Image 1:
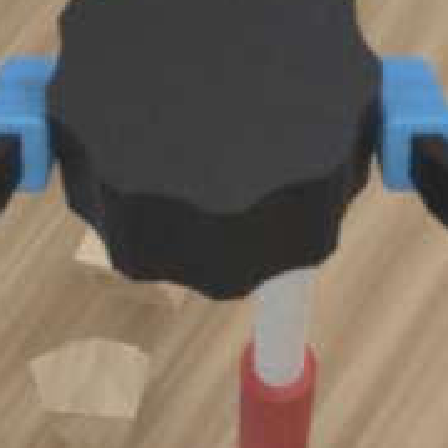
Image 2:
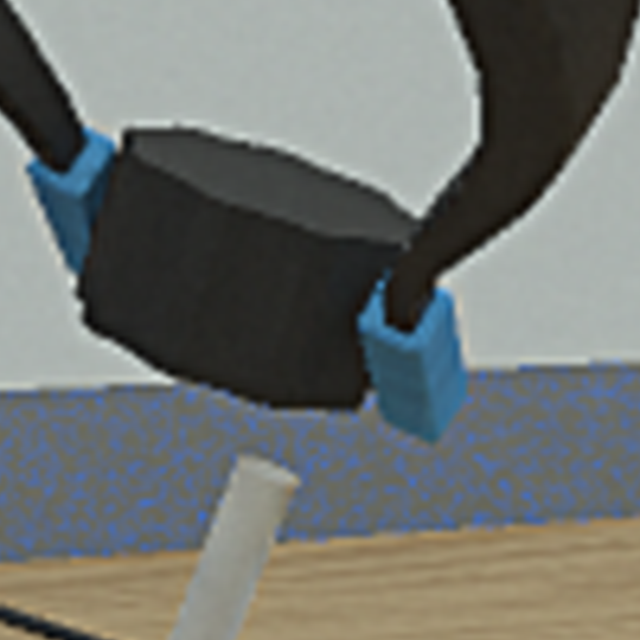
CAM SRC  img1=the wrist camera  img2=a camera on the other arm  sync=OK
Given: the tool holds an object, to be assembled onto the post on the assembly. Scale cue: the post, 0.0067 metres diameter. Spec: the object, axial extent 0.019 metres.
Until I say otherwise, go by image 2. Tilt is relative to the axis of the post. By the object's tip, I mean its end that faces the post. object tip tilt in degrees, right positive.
2
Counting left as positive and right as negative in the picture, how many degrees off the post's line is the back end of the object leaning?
2°
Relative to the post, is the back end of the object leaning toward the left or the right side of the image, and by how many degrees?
Toward the left side, 2 degrees
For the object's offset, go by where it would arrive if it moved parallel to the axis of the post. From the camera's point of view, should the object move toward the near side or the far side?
Toward the near side.
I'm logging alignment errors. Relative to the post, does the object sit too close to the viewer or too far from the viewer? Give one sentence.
It sits too far from the viewer.
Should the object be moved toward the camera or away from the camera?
toward the camera
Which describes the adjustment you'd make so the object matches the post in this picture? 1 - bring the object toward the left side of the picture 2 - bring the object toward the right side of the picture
2
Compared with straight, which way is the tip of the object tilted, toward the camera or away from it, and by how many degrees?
Away from the camera, 3°
